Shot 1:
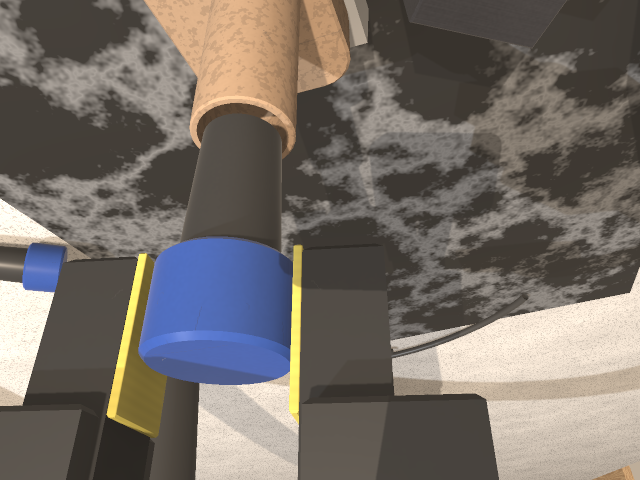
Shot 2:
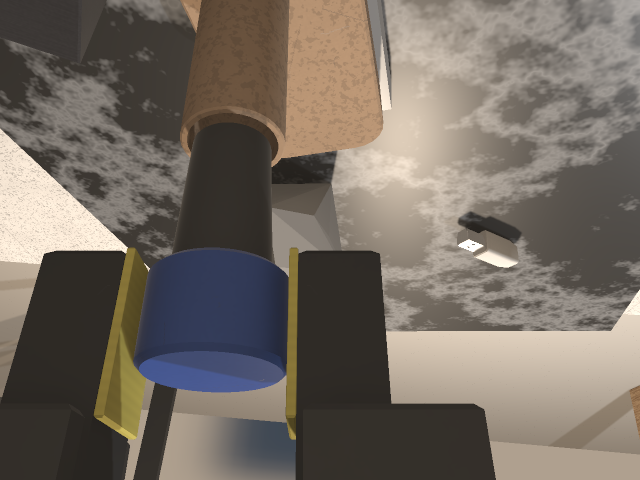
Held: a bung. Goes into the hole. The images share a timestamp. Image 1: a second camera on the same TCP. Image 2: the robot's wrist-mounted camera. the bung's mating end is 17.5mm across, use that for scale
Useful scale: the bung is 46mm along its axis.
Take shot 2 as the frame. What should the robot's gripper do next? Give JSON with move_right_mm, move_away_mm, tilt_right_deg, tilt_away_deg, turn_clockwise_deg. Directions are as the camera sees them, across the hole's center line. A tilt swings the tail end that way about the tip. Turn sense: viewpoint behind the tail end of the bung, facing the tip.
{"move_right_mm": 0.0, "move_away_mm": 0.2, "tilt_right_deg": 0, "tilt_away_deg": 0, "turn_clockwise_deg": 0}
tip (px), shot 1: [242, 141]
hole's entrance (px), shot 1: [243, 136]
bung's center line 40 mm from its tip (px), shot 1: [222, 329]
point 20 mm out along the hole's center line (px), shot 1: [234, 219]
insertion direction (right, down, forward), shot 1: [0.00, -0.86, 0.51]
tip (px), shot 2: [232, 149]
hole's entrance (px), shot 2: [233, 145]
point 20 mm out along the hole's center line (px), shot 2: [225, 228]
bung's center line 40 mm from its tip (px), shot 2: [215, 338]
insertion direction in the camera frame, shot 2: [0.00, -0.86, 0.51]
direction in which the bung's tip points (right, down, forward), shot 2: [0.00, -0.86, 0.51]
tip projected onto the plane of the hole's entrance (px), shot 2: [232, 144]
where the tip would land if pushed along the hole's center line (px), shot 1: [243, 137]
